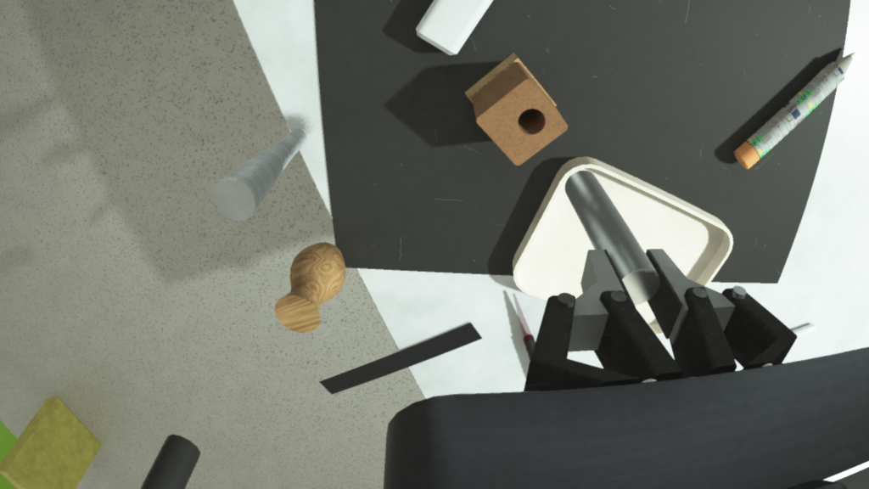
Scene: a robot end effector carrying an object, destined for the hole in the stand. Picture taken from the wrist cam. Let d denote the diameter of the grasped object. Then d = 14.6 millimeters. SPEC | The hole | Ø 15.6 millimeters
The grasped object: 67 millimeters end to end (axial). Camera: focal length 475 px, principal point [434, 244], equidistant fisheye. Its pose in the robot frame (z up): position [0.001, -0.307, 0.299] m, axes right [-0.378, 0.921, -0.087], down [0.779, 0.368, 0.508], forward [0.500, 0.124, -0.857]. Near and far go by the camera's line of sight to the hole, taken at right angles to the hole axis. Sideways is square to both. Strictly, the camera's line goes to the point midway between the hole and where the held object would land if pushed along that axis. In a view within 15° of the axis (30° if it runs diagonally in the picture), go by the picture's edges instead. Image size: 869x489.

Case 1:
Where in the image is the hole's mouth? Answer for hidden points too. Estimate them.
[531, 121]
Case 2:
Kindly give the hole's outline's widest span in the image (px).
28
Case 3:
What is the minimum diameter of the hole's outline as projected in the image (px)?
25
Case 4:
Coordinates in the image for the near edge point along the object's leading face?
[574, 172]
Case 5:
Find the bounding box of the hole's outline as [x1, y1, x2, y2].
[517, 108, 545, 134]
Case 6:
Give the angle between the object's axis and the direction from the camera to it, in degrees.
32.0
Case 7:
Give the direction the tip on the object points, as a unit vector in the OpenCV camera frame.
[-0.01, -0.56, 0.83]
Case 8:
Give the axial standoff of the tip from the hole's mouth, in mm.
76.7
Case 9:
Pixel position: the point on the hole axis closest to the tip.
[562, 188]
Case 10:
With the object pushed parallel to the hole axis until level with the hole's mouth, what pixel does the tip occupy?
[545, 120]
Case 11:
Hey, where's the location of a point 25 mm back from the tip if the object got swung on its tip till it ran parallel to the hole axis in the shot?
[597, 218]
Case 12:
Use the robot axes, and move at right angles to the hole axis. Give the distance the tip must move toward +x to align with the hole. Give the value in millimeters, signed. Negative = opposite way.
4.1
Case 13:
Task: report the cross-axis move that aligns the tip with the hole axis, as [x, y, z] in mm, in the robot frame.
[4.1, -6.9, 0.5]
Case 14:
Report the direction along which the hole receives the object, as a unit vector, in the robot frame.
[-0.05, -0.10, -0.99]
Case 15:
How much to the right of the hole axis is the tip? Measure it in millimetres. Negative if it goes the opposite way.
7.4
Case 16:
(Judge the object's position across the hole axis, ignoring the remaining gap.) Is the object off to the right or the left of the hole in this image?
The right
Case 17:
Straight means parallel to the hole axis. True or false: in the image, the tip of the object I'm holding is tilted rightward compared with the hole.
False
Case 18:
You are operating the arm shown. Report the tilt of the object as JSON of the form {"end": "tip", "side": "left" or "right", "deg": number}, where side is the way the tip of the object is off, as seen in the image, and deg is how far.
{"end": "tip", "side": "left", "deg": 1.9}
